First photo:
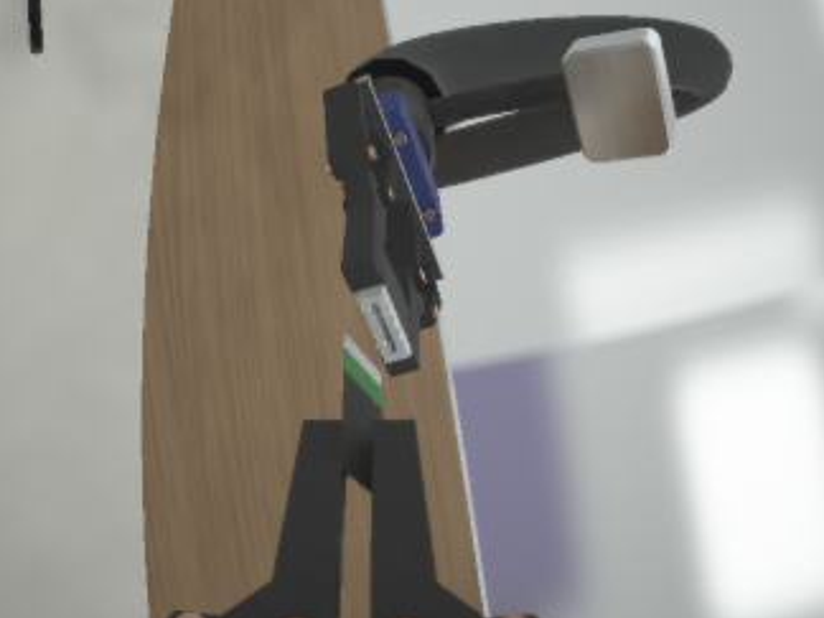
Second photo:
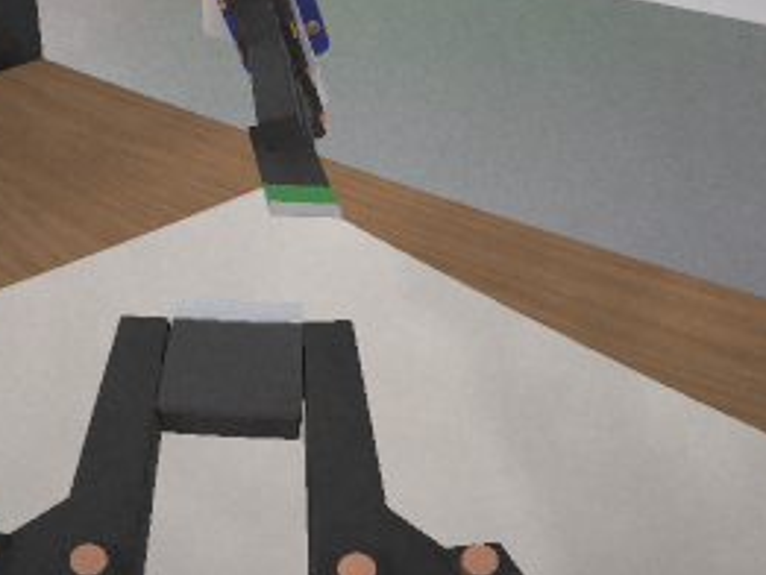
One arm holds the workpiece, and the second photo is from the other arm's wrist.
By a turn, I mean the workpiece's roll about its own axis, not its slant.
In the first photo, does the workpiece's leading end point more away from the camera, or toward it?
away
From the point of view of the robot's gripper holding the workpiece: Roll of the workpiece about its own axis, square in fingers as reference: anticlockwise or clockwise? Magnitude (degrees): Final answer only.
29 degrees anticlockwise
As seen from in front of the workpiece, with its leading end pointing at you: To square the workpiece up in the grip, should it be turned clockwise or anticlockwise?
anticlockwise
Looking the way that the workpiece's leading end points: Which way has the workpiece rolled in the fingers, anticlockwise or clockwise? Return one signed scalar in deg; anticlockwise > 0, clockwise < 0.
29
